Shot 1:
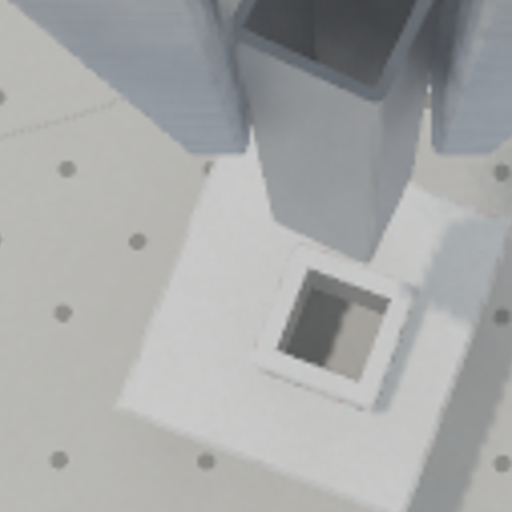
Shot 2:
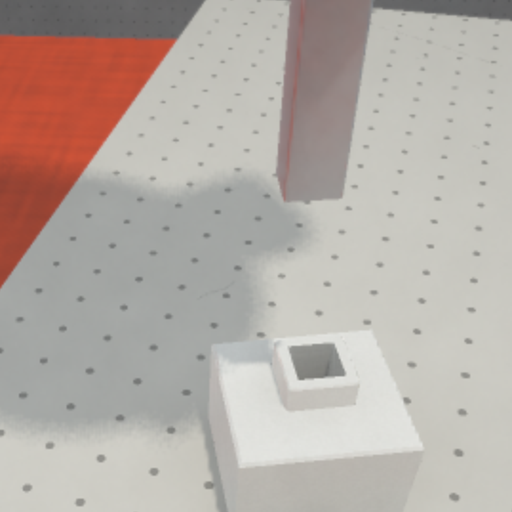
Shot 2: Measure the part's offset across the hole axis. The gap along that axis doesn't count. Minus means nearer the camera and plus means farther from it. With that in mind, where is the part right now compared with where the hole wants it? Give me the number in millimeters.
-4.2 mm
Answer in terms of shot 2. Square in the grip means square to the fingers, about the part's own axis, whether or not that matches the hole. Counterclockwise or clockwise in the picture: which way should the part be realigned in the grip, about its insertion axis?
counterclockwise
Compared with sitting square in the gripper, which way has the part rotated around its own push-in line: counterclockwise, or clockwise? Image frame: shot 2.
It has rotated clockwise, by 25 degrees.
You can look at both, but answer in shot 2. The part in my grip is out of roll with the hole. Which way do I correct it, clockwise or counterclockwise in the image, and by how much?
Counterclockwise, by 4°.
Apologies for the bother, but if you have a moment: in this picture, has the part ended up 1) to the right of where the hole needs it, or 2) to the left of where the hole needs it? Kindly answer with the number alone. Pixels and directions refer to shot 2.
2
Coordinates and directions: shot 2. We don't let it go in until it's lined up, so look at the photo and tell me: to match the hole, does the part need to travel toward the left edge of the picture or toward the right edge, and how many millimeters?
Toward the right edge, 6.5 mm
